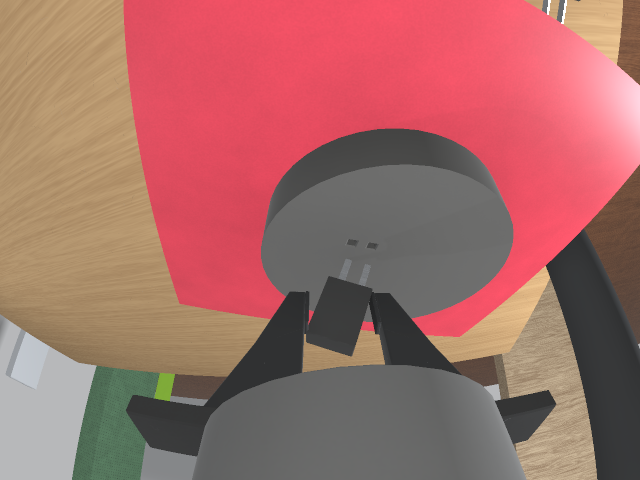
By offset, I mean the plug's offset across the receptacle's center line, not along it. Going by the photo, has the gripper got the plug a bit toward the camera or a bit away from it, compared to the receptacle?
A bit away from the camera, 9.9 mm.
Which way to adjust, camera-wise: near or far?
Near.
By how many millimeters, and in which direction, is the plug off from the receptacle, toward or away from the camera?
9.9 mm away from the camera
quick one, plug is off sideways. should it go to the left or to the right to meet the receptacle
to the right
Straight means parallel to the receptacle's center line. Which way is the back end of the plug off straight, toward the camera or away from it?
Toward the camera, by 6°.
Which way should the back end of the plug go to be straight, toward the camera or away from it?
Away from the camera, by 6°.
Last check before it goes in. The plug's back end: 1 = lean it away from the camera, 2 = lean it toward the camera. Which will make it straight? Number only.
1
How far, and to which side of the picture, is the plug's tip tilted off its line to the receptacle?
16° to the right
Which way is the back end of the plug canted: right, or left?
It's canted left.
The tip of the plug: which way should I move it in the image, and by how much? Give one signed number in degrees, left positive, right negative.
16°
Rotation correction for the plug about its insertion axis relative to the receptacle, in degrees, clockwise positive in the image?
+10
